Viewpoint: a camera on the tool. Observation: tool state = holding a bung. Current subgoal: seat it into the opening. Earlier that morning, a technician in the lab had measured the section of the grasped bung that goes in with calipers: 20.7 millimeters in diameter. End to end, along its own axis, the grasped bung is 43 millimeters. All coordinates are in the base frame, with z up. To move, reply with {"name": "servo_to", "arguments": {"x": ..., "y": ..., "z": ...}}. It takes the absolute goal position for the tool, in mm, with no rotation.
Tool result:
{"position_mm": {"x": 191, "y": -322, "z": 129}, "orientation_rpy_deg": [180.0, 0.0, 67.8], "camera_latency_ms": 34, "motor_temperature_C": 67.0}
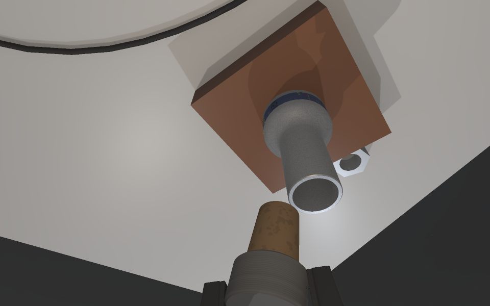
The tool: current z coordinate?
129
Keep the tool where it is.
{"name": "servo_to", "arguments": {"x": 191, "y": -322, "z": 129}}
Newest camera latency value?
34 ms
